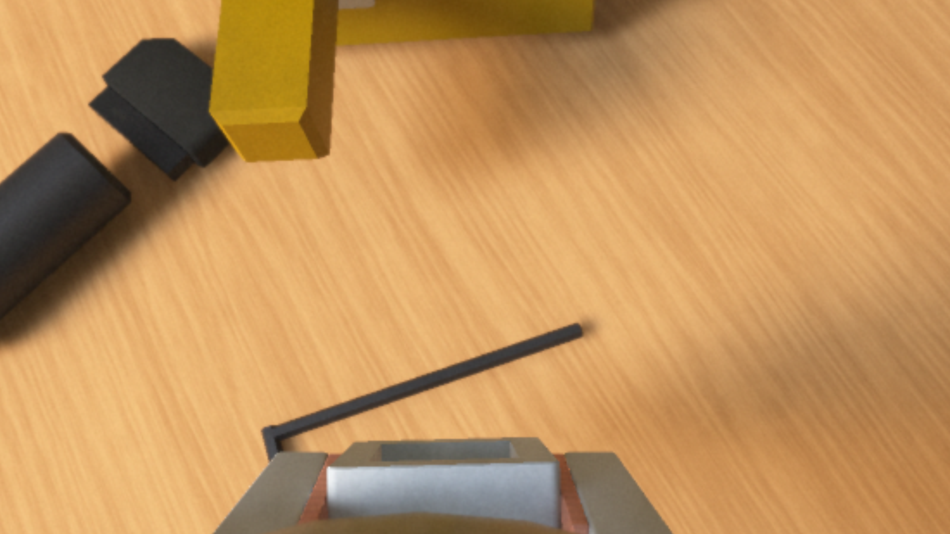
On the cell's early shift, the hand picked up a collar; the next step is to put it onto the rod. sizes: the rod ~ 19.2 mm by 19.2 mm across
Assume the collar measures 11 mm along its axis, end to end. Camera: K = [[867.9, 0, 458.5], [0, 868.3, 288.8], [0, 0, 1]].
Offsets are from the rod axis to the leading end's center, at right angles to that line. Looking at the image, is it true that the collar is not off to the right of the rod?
No
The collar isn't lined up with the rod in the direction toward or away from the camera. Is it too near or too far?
Too near
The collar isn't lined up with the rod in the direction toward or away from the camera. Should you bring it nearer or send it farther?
Farther
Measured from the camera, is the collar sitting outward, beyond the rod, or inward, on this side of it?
Inward
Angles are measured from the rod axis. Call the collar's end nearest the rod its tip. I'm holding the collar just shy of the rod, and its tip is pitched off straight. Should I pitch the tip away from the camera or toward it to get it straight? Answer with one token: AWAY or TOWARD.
AWAY
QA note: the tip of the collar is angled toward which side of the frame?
Left
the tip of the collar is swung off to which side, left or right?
left
